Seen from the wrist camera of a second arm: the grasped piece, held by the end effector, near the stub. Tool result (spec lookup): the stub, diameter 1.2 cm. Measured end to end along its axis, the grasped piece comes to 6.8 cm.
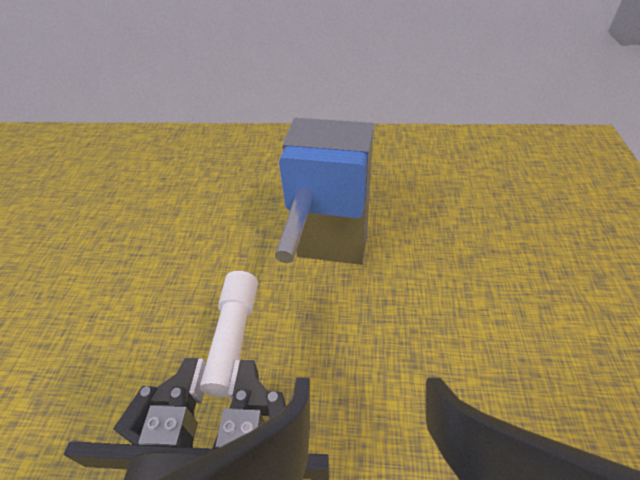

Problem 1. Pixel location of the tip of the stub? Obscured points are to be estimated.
(284, 257)
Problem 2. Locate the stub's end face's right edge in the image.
(293, 260)
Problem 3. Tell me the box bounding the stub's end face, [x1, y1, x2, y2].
[274, 250, 293, 263]
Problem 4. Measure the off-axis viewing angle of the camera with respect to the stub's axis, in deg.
53
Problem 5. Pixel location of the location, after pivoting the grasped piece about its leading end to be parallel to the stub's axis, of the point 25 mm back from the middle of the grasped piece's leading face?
(228, 315)
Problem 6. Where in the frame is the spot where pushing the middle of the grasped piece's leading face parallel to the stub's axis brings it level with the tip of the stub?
(249, 260)
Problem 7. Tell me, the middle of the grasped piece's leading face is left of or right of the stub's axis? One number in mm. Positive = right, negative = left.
-19
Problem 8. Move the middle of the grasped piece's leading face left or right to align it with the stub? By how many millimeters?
19 mm right
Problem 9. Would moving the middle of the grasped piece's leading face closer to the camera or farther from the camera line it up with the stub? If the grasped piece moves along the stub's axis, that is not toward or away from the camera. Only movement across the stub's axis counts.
Closer
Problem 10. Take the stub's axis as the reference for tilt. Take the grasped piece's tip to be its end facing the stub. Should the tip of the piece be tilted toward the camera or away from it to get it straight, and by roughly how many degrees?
Toward the camera, 3°
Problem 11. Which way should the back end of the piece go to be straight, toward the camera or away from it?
Away from the camera, by 3°.
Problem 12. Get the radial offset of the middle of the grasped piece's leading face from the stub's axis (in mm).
25
